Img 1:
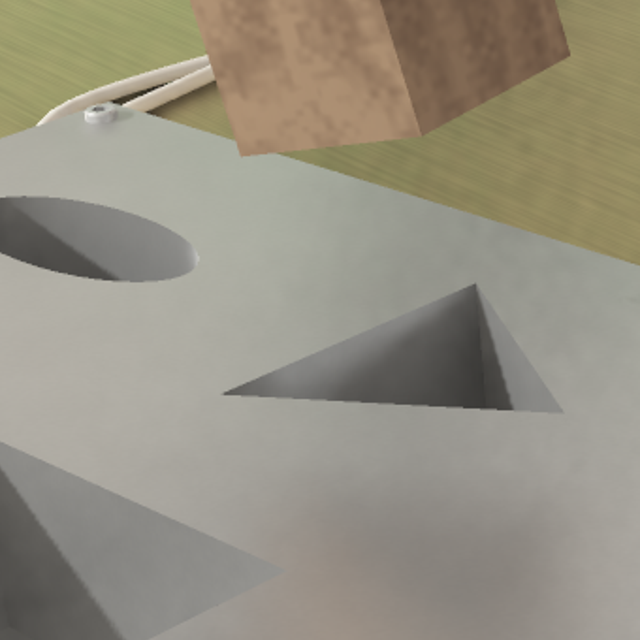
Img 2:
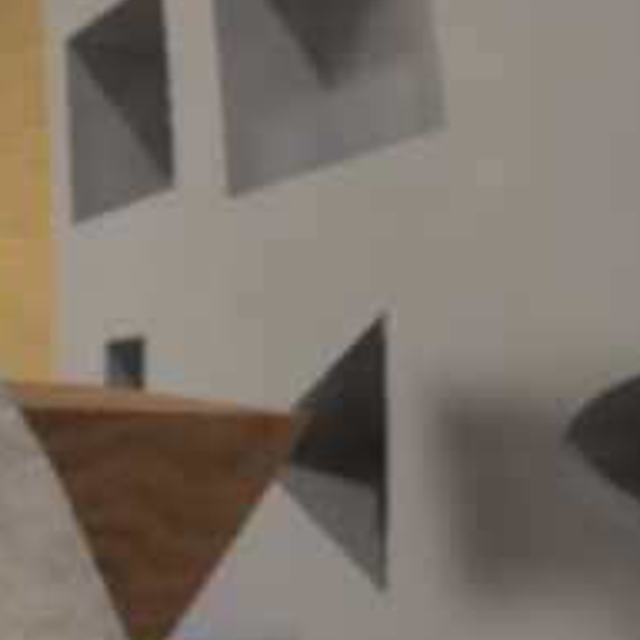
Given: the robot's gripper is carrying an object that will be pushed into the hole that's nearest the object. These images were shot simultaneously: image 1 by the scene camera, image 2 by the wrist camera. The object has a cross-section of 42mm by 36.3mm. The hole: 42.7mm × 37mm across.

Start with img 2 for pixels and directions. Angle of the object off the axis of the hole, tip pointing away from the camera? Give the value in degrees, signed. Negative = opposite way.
17

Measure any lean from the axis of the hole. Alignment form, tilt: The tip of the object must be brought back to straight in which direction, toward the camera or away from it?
The tip must be brought back 17° toward the camera.

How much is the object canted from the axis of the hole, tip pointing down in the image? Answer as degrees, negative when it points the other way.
0

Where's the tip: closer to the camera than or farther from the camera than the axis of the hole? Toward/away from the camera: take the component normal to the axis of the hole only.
closer

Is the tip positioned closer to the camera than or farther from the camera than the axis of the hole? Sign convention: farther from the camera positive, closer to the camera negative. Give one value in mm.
-1.4

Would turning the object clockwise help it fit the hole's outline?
No.

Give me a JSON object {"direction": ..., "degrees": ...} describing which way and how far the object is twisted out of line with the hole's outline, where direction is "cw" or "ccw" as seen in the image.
{"direction": "cw", "degrees": 37}
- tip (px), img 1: (410,115)
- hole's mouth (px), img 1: (420,361)
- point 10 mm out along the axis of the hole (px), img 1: (412,284)
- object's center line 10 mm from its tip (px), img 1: (385,32)
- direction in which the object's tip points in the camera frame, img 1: [0.28, 0.92, 0.29]
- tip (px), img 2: (185,482)
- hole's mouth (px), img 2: (336,453)
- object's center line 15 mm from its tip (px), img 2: (113,485)
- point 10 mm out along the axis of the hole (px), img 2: (287,455)
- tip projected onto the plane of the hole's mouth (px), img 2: (342,475)
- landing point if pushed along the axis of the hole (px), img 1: (432,348)
